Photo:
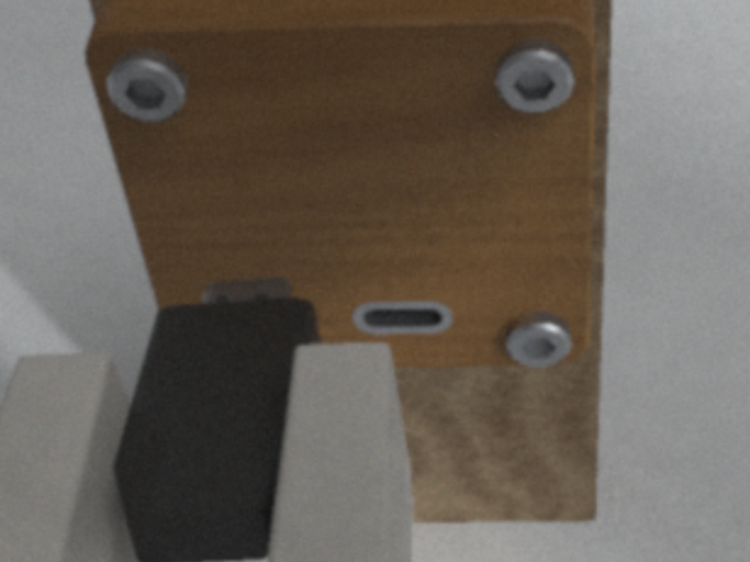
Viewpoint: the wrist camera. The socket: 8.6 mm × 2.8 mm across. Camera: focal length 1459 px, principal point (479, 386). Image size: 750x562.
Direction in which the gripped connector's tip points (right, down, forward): [-0.02, -0.60, 0.80]

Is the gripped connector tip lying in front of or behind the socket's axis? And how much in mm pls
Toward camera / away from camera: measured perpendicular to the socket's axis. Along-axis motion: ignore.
In front, 13 mm

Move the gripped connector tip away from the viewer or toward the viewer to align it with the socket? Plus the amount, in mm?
Away, 13 mm

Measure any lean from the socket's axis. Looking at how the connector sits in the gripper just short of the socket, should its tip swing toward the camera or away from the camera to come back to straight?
Its tip should swing 12° toward the camera.

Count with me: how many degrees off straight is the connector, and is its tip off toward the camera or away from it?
12 degrees, away from the camera.
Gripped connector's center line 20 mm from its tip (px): (222, 422)
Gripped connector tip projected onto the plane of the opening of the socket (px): (262, 208)
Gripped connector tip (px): (249, 289)
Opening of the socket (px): (402, 317)
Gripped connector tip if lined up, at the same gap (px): (397, 397)
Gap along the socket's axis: 11 mm

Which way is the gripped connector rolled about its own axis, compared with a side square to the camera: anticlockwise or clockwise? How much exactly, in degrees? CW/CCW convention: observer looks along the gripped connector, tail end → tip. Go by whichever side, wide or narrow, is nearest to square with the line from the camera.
Anticlockwise, 19°
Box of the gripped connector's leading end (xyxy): [205, 275, 293, 302]
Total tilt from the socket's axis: 12°
